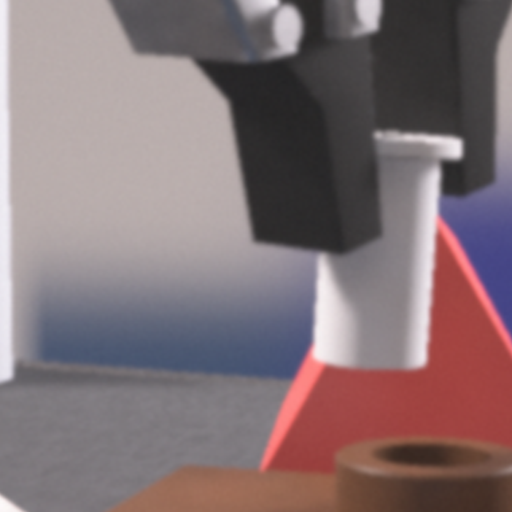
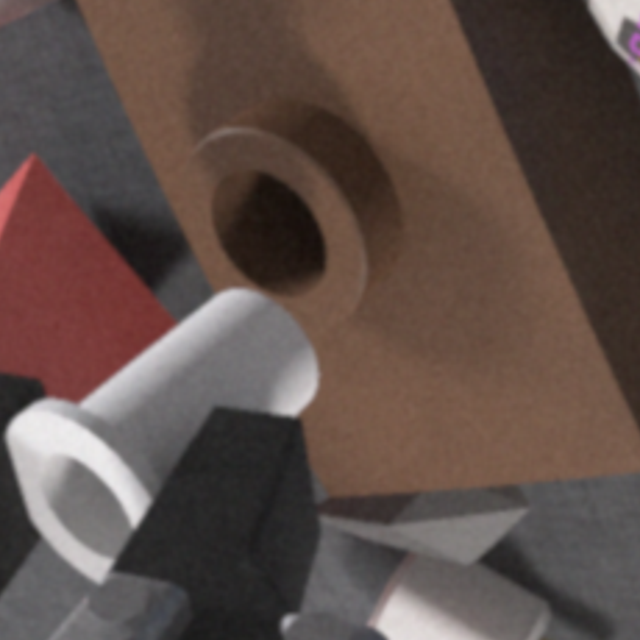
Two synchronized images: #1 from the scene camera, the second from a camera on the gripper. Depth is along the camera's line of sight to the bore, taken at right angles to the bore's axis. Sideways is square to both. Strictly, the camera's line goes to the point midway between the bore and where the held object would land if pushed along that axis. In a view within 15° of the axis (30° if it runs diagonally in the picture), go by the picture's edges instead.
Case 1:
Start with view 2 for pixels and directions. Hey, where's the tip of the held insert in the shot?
(260, 351)

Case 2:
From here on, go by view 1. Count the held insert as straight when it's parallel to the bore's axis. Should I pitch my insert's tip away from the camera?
No.

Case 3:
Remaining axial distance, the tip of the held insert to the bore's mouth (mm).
13.3 mm

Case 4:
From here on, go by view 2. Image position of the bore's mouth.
(267, 234)

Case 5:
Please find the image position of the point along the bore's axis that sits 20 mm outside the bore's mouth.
(161, 324)

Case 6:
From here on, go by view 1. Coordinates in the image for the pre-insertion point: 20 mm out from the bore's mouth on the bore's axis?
(435, 307)

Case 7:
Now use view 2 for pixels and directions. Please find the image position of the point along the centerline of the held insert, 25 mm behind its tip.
(113, 481)

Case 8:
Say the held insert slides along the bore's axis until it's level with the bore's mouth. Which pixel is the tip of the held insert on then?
(324, 289)

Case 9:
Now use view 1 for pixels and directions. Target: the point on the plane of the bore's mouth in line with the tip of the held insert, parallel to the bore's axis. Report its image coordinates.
(367, 457)

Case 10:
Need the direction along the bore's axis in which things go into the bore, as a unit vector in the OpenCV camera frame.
[-0.02, 0.99, 0.17]

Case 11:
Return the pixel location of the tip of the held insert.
(369, 358)

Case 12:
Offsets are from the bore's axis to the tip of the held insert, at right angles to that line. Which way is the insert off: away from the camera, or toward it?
toward

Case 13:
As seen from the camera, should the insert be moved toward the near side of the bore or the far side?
far

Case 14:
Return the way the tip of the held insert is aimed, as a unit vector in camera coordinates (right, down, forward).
[-0.07, 0.98, 0.20]

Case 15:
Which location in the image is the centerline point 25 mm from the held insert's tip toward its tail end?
(382, 168)

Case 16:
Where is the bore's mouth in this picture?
(431, 454)

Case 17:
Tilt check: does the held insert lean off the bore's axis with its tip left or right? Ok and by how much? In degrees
left, 3°
